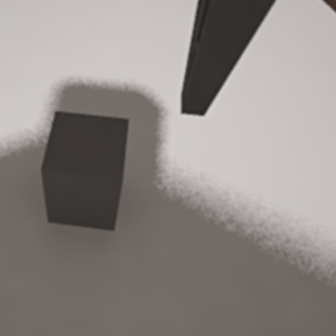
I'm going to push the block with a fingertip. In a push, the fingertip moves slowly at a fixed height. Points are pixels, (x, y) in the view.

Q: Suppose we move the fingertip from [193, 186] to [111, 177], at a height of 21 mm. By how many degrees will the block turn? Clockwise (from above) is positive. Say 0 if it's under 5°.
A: 0
